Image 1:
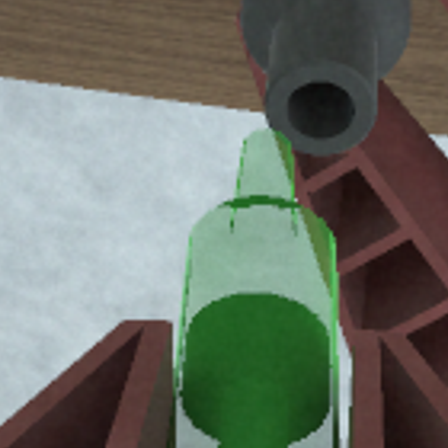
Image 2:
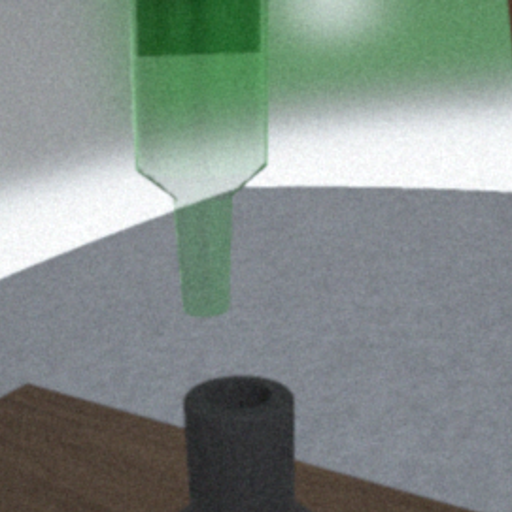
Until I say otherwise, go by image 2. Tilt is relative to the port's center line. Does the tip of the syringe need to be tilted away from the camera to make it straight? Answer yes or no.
no
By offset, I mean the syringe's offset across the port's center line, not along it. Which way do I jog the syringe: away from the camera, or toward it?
toward
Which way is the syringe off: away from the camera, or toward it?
away
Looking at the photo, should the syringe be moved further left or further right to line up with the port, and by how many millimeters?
Further right, 3 mm
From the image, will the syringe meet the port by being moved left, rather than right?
No
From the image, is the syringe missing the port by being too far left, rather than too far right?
Yes
